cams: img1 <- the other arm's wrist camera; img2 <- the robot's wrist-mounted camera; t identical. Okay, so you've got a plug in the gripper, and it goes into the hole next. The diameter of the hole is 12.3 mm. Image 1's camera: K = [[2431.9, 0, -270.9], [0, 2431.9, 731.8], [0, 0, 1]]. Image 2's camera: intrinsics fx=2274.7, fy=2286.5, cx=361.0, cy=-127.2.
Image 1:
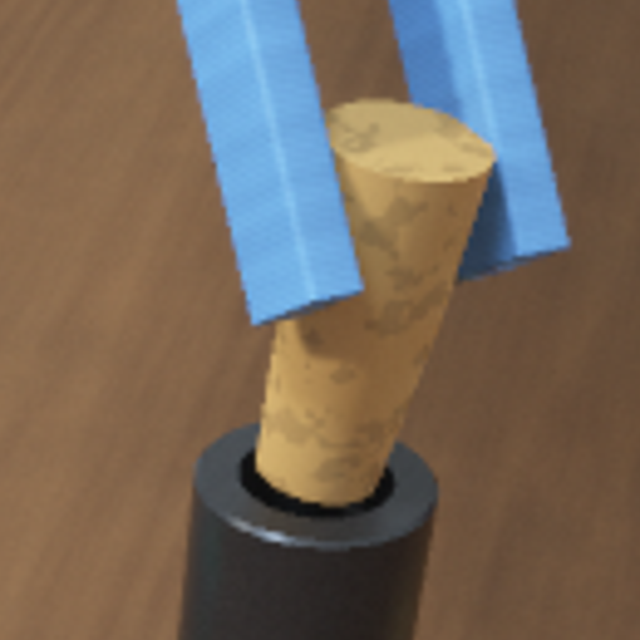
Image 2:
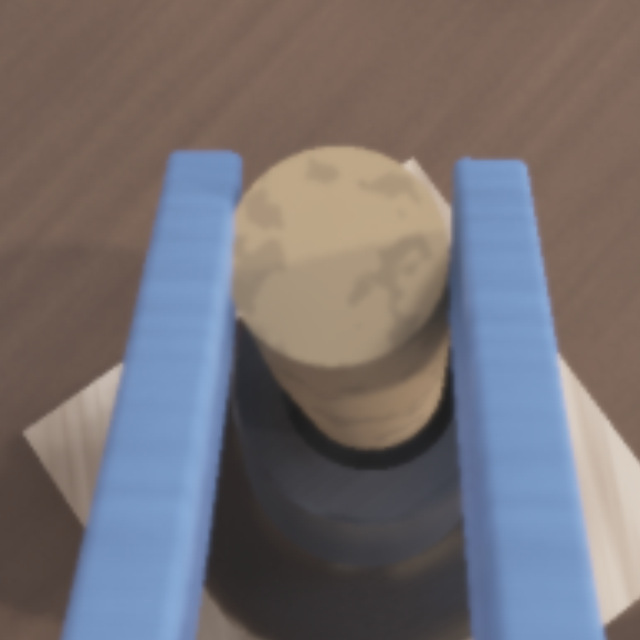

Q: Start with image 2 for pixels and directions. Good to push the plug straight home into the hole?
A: No. Swing the plug's rear end 5 degrees right and 4 degrees toward the bottom of the picture, pivoting on its tip. Then push it straight in.
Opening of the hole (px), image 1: (316, 476)
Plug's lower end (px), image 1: (316, 469)
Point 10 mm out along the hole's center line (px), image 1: (331, 366)
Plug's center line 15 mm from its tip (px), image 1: (361, 304)
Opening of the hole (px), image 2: (370, 376)
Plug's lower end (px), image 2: (370, 376)
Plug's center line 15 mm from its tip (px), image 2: (354, 317)
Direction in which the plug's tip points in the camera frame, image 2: [0.07, 0.44, 0.90]
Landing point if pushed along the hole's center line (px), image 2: (370, 378)
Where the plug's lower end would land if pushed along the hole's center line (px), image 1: (315, 476)

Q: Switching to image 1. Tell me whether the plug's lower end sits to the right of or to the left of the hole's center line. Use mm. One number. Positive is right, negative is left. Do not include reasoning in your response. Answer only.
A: 0.0
